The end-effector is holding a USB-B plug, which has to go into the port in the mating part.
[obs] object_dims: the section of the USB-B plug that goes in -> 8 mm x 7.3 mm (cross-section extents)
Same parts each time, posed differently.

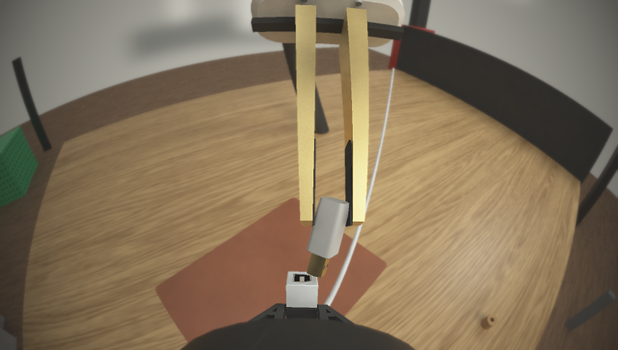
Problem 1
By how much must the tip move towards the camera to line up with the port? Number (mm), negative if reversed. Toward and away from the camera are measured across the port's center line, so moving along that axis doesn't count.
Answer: -1.8
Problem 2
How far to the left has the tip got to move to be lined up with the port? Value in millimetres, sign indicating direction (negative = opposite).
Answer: 7.1
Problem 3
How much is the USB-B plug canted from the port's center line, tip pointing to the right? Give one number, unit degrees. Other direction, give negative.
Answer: -11.6
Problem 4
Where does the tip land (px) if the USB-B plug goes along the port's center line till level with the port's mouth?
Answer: [316, 280]

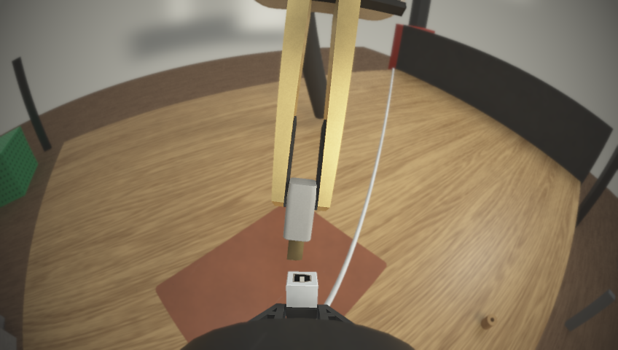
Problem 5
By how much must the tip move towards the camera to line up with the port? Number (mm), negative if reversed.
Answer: 0.2
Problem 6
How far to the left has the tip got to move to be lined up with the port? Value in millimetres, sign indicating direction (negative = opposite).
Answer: -3.9
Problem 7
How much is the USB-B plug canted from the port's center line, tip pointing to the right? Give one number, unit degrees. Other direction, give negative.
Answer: -4.8
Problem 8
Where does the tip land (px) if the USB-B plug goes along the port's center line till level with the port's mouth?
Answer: [294, 277]

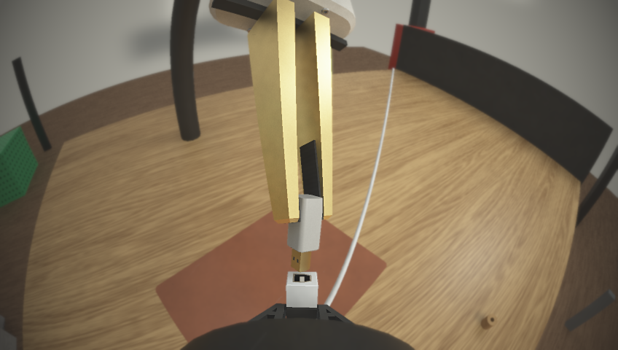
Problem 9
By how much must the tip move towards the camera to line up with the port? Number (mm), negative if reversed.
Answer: 4.7
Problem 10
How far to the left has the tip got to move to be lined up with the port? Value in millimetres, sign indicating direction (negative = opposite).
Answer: -0.8
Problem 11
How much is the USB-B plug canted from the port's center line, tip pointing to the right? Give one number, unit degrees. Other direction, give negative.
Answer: -3.3
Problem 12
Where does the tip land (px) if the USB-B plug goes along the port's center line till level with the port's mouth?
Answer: [300, 274]

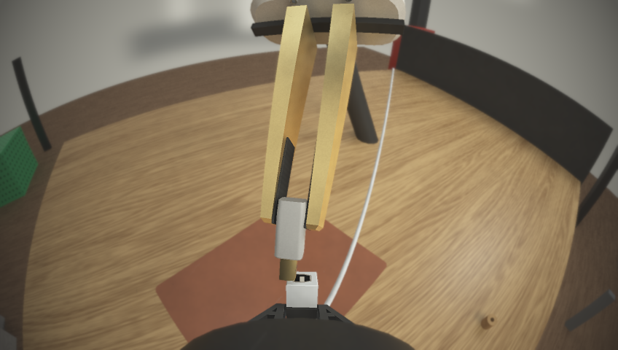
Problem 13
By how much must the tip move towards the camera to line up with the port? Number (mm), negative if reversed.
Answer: -6.0
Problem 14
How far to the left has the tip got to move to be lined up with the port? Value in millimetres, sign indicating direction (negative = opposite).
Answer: -7.0
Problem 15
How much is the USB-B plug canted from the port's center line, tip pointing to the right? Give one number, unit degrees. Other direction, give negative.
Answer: -3.1
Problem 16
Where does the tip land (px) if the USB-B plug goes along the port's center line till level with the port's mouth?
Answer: [287, 283]

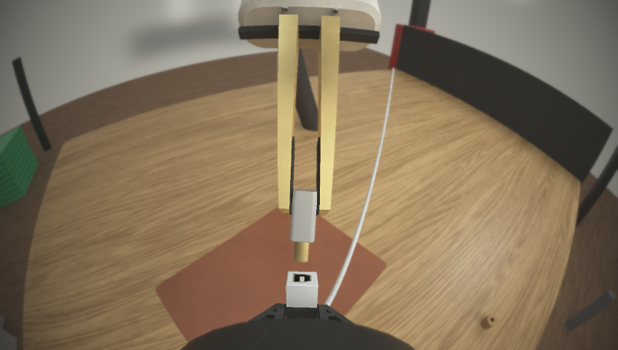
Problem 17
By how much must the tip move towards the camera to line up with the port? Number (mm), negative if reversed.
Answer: 12.2
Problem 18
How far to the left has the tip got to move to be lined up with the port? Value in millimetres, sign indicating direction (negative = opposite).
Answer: -0.8
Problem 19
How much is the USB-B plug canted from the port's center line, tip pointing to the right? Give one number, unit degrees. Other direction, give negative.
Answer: -2.3
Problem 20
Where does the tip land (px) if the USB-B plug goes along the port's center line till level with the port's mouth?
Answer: [300, 268]
